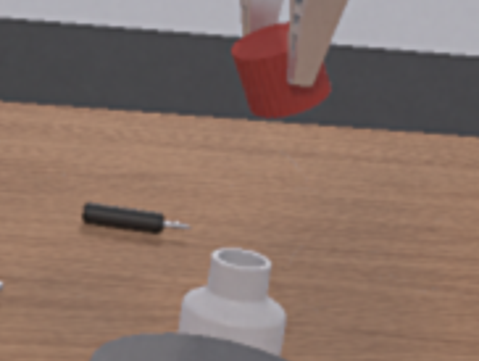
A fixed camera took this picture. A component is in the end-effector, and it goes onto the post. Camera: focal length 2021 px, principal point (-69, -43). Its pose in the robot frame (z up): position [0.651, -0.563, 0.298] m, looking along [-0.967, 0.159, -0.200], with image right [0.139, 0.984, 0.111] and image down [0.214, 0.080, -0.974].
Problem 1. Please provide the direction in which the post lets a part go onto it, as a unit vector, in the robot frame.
[0.00, 0.00, -1.00]
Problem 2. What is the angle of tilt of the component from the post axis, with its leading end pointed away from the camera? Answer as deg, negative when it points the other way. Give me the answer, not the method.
11
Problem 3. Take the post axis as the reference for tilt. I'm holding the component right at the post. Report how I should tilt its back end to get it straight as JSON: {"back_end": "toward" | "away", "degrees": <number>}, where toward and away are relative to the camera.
{"back_end": "away", "degrees": 11}
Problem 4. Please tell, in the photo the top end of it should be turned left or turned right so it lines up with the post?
right
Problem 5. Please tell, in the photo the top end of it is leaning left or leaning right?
left
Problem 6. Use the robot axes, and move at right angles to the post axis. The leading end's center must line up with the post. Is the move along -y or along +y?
-y
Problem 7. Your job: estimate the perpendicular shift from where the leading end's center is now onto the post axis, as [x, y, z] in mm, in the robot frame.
[1.4, -7.7, 0.0]
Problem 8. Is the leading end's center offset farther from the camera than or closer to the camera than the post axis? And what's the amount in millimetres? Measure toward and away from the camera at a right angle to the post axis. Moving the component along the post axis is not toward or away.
Hard to tell from this view: probably between 4 mm closer and 6 mm farther. A closer look or another angle would help.
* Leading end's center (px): (290, 98)
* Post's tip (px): (241, 258)
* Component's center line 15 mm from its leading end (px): (275, 51)
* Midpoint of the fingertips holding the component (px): (277, 69)
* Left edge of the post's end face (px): (212, 253)
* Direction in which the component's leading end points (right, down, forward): [0.33, 0.90, 0.28]
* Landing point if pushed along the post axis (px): (265, 258)
